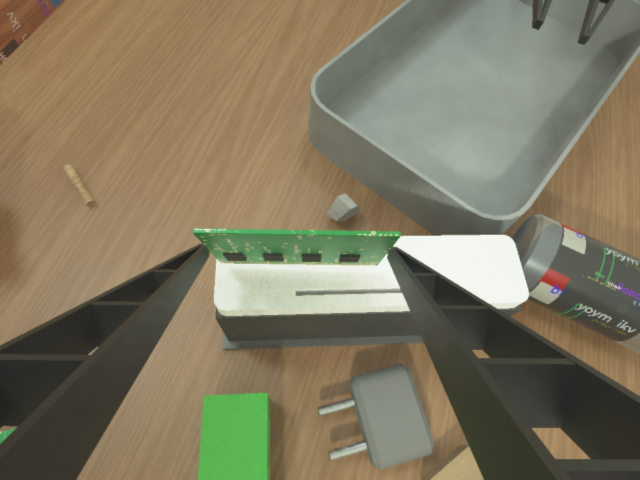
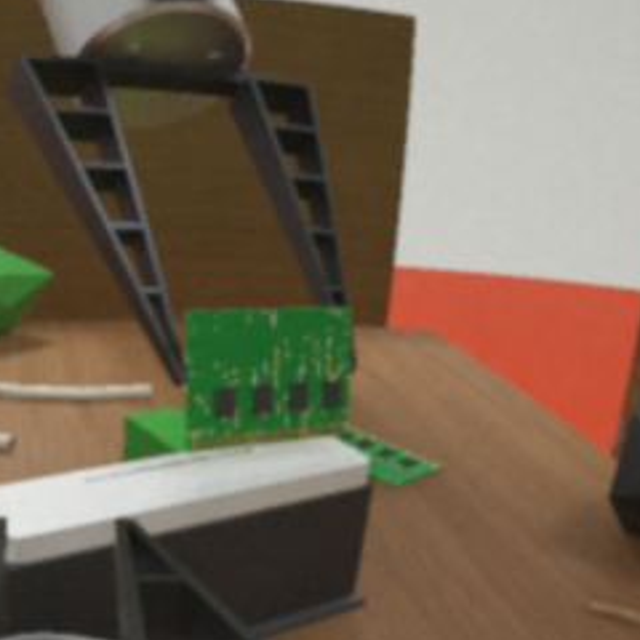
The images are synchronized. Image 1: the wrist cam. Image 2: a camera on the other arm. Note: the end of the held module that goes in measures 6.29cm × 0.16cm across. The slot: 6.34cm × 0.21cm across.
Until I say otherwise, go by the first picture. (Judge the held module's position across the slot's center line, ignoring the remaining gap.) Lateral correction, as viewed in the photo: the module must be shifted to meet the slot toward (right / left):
Right
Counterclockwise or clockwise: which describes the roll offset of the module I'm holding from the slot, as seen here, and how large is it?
Clockwise, 3°.
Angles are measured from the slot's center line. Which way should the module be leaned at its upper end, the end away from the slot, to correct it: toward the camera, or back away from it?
Back away from it
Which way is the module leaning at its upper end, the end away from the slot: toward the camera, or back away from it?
Toward the camera
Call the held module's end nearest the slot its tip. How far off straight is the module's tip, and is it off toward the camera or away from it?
11°, away from the camera
